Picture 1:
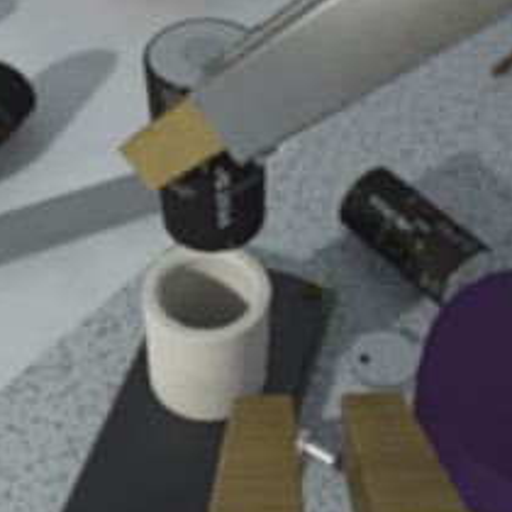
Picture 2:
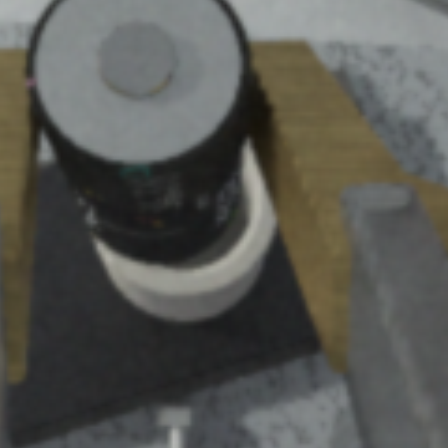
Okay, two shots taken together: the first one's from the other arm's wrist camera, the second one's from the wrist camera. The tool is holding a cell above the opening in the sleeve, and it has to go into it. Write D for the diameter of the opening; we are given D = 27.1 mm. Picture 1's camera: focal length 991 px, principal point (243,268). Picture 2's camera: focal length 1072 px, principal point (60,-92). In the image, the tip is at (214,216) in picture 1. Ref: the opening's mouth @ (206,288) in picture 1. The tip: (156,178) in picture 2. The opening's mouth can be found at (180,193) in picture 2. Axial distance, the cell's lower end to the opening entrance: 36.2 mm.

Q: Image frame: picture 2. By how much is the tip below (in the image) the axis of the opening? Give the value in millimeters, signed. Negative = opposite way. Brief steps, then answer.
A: Tip at (156,178), opening at (180,193)
Gap along the axis ≈ 36.2 mm
Pushed straight in, it lands at (161,223)
Its miss has a component of 29.7 px down in the image
Scale that way ≈ 5.49 px/mm
Offset = 29.7 / 5.49 = 5.4 mm
So: +5.4
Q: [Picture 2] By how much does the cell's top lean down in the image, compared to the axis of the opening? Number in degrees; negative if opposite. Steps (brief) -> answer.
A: Tip at (156,178)
50 mm back along its center line: (136,61)
If it were straight, that would be at (145,78)
The difference has a component of 17.2 px up in the image
At about 8.45 px/mm, that's 17.2 / 8.45 = 2.0 mm
Its top leans asin(2.0 / 50) = 2° that way, so its tip points down in the image
So: -2
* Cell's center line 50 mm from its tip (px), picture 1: (203,53)
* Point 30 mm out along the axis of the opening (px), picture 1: (205,215)
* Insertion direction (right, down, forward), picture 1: [-0.02, 0.65, 0.76]
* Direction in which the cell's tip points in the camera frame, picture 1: [0.03, 0.66, 0.75]
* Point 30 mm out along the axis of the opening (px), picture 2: (179,153)
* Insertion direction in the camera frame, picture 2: [0.11, 0.45, 0.89]
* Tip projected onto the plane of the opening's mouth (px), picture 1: (215,305)
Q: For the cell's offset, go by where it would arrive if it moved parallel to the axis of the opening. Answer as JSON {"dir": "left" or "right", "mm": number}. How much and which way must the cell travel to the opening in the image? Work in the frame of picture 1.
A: {"dir": "left", "mm": 2.3}
